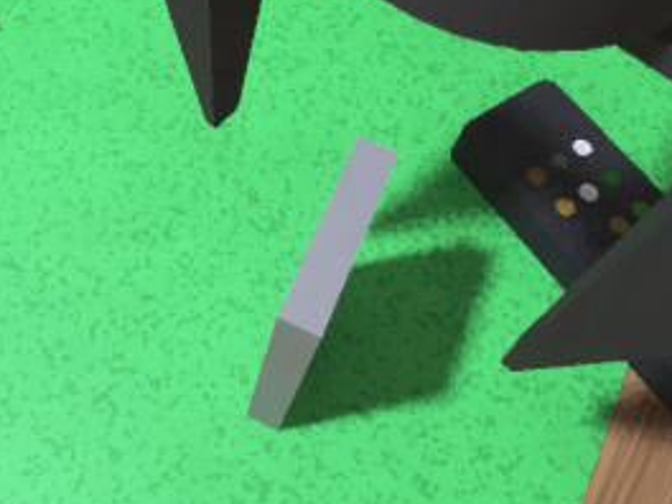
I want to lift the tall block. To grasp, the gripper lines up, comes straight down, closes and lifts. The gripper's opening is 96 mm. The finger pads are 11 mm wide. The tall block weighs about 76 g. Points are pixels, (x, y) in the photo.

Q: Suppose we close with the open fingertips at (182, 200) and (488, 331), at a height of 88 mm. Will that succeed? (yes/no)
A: yes
